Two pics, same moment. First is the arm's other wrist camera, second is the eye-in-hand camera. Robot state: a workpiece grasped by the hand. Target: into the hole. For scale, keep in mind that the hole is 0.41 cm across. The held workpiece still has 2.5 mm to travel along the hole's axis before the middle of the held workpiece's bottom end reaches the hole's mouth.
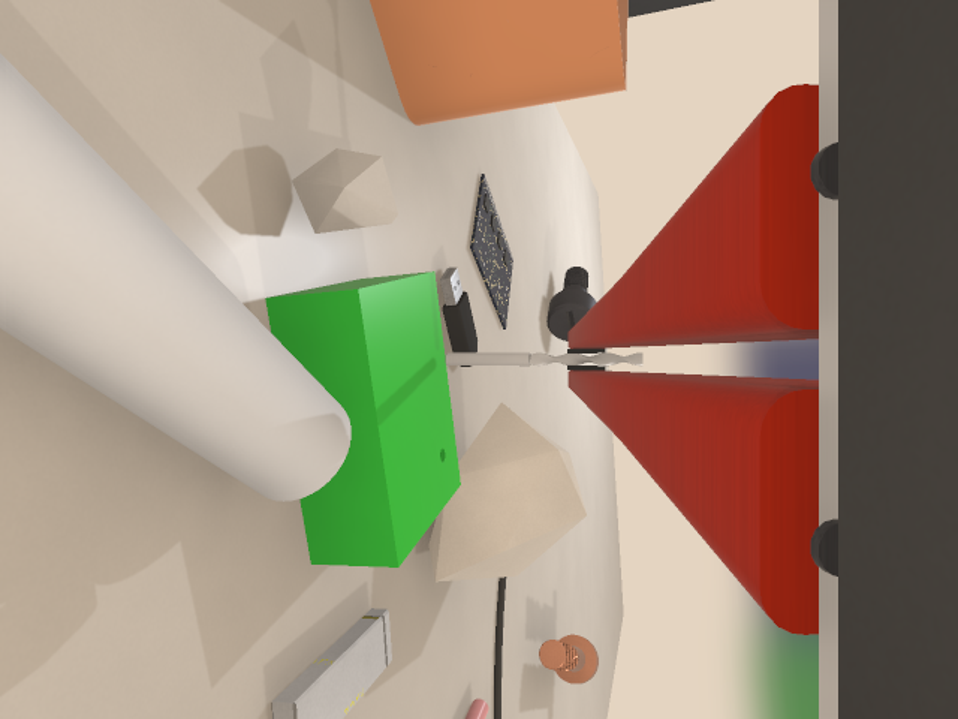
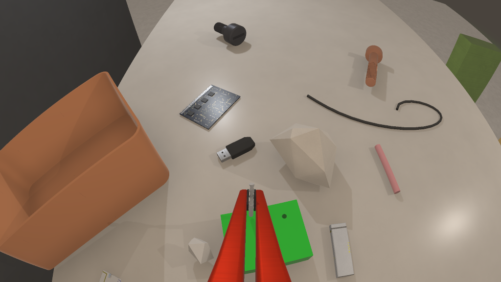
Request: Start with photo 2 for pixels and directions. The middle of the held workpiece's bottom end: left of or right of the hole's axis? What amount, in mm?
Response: Left, 27.7 mm
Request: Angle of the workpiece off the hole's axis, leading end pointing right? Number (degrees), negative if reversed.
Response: -3
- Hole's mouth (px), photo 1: (442, 455)
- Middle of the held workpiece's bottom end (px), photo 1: (446, 359)
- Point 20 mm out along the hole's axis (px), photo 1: (509, 454)
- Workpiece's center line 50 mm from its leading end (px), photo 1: (622, 359)
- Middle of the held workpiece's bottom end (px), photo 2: (250, 215)
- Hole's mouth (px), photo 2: (284, 216)
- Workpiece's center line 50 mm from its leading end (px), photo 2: (251, 187)
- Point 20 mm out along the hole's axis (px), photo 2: (286, 207)
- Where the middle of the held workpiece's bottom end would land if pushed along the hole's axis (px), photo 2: (251, 215)
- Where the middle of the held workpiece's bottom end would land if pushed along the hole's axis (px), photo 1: (438, 359)
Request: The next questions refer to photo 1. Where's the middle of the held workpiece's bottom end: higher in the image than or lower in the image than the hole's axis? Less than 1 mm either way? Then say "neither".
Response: Higher
